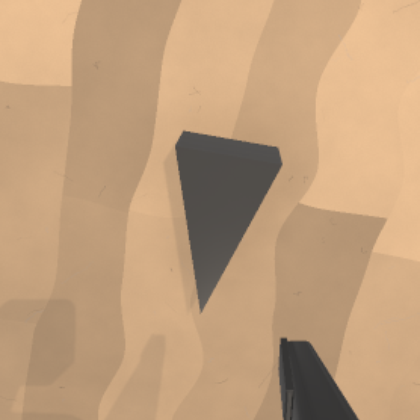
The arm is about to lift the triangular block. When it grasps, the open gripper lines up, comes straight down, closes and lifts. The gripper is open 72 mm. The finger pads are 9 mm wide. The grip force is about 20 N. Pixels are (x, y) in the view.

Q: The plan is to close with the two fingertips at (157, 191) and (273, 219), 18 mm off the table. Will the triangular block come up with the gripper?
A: Yes.
